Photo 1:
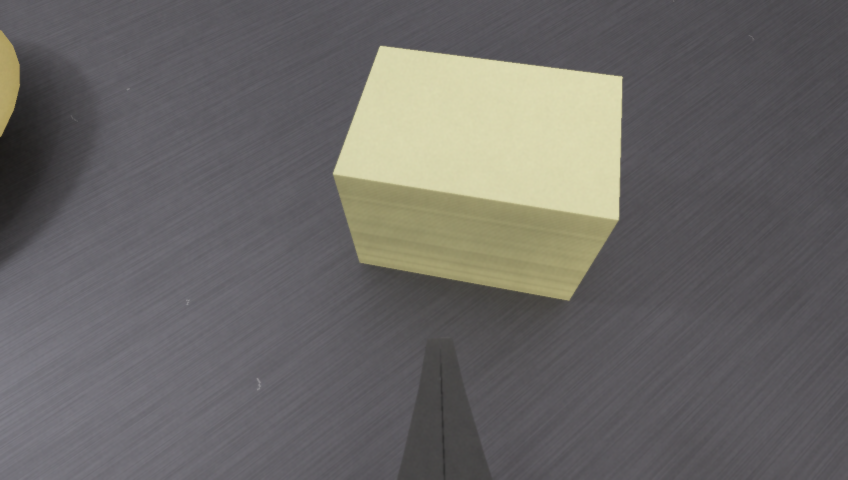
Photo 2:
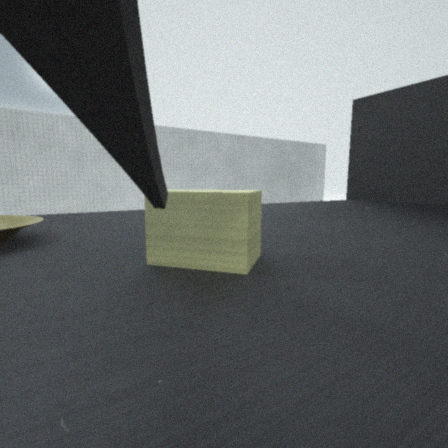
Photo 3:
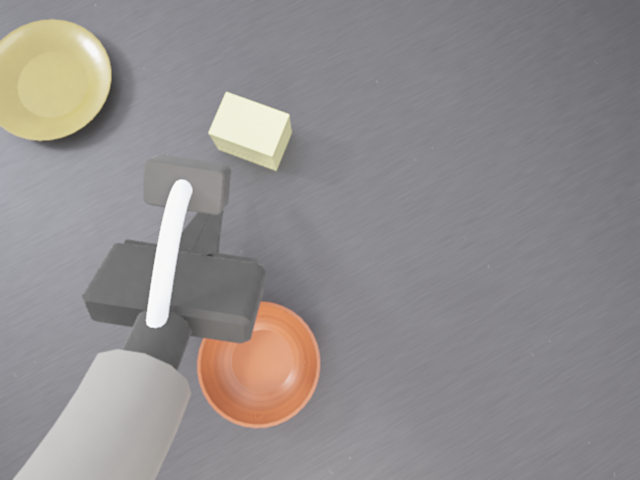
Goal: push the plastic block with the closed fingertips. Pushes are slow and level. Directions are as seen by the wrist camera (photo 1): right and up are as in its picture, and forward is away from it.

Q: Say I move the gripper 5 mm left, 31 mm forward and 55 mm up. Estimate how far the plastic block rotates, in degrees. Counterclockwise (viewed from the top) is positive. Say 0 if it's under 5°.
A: -29

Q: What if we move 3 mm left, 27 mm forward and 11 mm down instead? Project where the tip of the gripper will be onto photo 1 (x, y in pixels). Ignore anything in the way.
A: (423, 367)

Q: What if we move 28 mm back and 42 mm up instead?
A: (442, 124)

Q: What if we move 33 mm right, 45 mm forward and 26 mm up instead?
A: (541, 232)
